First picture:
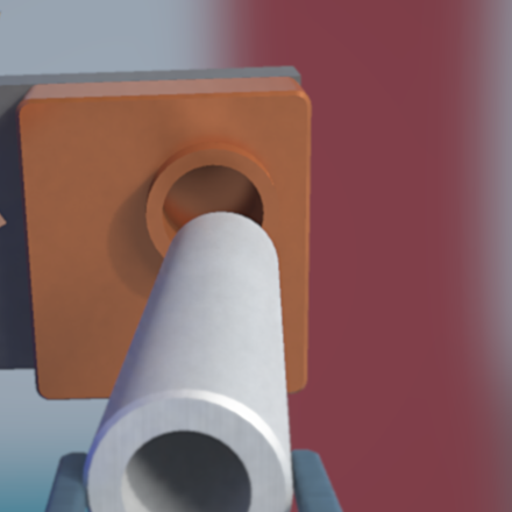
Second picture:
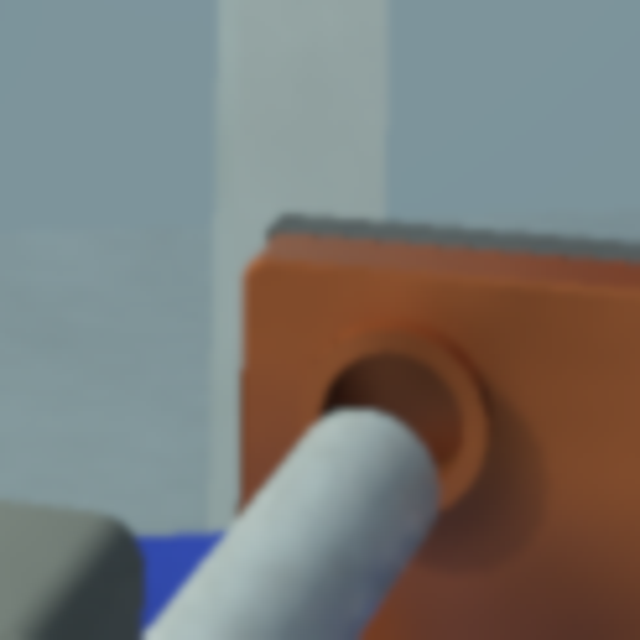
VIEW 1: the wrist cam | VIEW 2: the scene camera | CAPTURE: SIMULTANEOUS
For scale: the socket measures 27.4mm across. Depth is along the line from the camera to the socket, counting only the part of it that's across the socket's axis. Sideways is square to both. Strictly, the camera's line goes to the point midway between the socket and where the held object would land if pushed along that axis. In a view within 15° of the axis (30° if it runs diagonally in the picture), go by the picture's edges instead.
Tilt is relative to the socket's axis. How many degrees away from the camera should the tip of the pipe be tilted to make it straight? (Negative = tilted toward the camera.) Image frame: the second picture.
7.5°
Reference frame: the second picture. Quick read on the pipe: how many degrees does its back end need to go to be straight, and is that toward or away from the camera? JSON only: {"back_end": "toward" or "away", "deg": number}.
{"back_end": "toward", "deg": 7.5}
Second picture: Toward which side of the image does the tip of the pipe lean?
Right
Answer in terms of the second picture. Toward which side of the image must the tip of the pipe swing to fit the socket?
Left
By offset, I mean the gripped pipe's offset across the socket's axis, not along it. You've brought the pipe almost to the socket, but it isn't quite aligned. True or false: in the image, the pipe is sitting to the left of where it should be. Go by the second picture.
False
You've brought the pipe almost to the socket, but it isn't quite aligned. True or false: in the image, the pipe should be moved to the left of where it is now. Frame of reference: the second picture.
True
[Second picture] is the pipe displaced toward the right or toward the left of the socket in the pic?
toward the right
